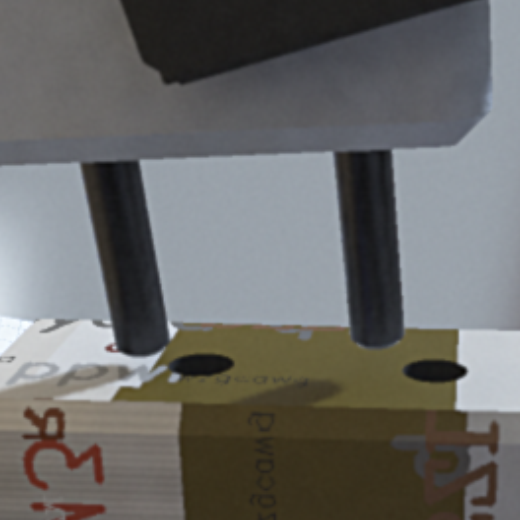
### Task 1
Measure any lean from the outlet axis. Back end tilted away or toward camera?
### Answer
toward
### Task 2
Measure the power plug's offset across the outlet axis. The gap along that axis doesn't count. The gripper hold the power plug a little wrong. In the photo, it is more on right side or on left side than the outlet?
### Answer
Left side
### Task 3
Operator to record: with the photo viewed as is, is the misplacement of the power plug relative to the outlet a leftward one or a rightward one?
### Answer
Leftward
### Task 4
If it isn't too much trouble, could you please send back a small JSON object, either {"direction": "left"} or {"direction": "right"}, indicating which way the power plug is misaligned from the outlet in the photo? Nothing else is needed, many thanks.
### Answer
{"direction": "left"}
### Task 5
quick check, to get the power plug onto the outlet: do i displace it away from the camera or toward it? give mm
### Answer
toward the camera, 0.9 mm
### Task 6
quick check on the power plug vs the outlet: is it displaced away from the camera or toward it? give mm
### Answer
away from the camera, 0.9 mm
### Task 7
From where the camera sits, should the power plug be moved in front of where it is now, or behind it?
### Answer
in front
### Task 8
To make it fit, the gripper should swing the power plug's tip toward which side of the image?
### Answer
Left
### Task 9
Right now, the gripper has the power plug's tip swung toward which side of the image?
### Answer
Right
